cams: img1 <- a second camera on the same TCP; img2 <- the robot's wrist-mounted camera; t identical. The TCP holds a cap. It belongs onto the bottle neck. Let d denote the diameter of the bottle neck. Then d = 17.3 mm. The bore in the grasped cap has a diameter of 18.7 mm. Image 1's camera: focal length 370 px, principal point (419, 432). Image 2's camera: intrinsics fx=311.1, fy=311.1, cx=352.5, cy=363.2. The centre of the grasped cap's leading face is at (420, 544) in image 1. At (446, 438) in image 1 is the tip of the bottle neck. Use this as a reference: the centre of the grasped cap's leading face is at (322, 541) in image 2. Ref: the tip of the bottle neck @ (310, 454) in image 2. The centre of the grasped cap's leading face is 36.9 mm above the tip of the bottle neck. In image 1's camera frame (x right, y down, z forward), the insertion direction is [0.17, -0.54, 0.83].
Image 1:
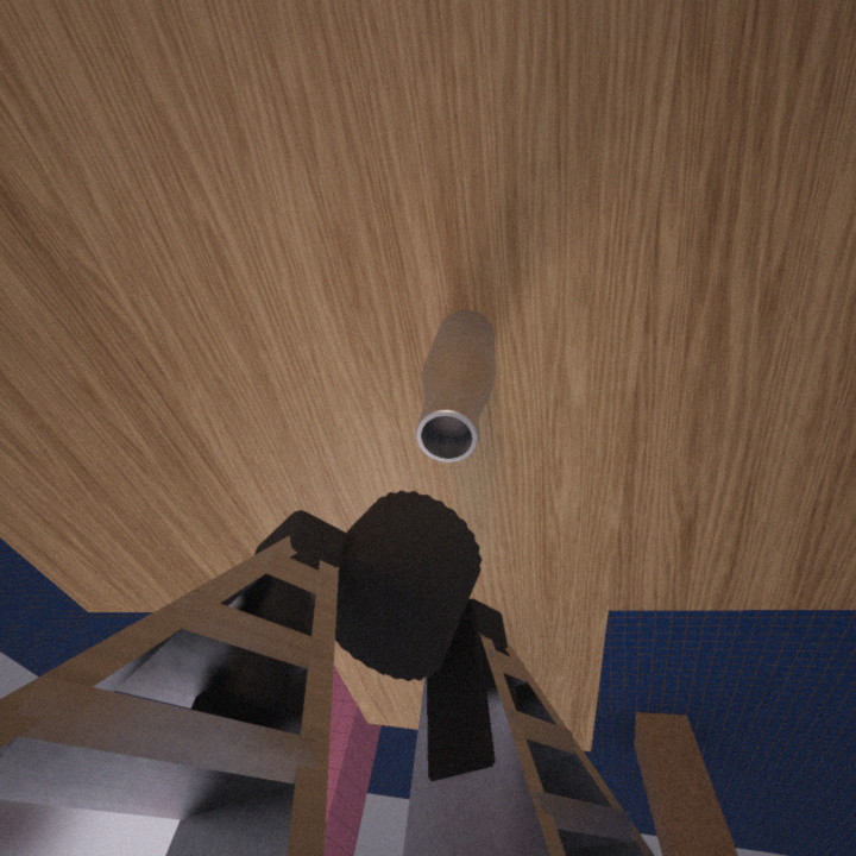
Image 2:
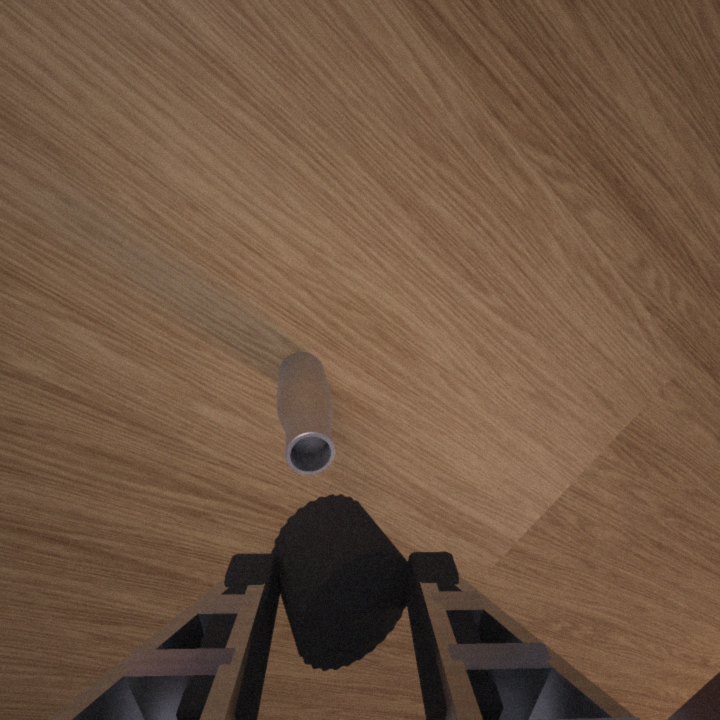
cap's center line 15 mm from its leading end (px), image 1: (381, 604)
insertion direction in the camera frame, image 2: [-0.19, -0.31, 0.93]
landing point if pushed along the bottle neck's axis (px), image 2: (311, 451)
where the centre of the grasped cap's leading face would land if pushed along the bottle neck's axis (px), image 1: (442, 439)
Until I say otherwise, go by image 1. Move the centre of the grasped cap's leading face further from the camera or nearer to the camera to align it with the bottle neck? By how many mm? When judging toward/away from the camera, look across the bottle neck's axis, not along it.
nearer, 1 mm
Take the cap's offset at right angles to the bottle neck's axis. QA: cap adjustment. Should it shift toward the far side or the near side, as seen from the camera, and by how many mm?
Near side, 1 mm
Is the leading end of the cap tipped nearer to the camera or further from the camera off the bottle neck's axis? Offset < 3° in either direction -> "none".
further
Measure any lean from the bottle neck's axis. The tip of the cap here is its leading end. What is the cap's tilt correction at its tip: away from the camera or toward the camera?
The tip needs 5° toward the camera.
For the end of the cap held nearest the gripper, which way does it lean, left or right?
left
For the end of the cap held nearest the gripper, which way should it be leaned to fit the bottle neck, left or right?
right
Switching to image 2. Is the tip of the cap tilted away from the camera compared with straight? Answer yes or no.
yes
